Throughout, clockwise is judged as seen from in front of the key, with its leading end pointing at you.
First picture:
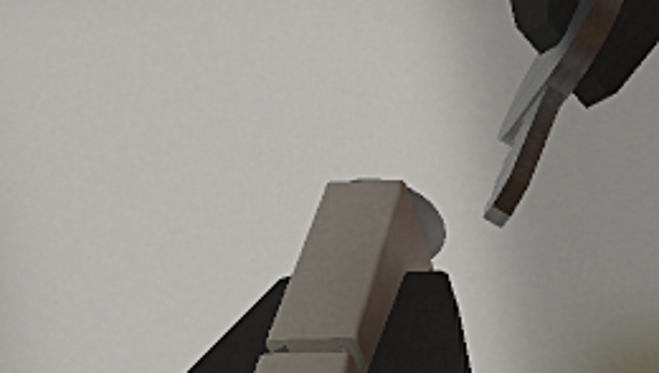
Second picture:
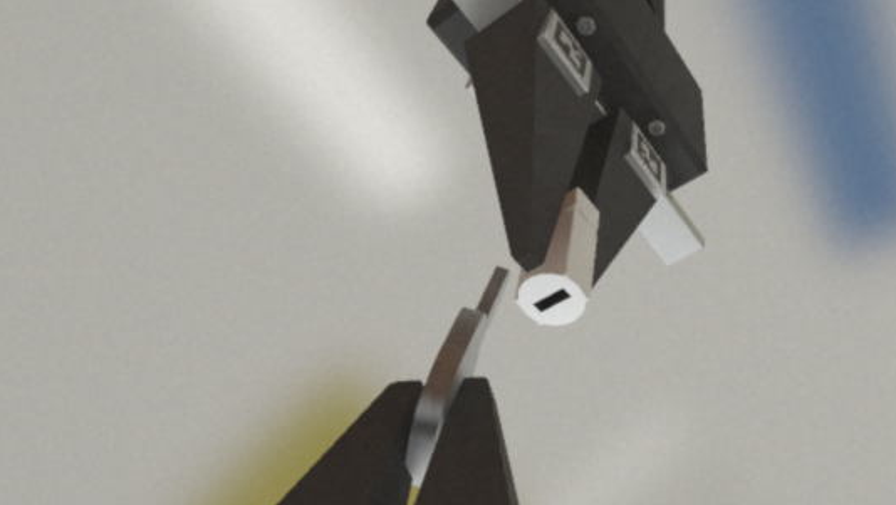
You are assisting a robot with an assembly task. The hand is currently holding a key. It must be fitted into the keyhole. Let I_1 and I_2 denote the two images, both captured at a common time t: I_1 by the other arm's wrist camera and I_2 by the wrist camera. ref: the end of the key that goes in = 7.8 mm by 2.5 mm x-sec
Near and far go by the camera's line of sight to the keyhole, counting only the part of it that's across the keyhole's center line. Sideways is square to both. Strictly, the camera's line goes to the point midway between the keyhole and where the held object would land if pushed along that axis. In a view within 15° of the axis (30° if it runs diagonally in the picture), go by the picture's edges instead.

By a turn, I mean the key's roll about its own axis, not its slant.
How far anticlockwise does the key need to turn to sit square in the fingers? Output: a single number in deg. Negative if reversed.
-24
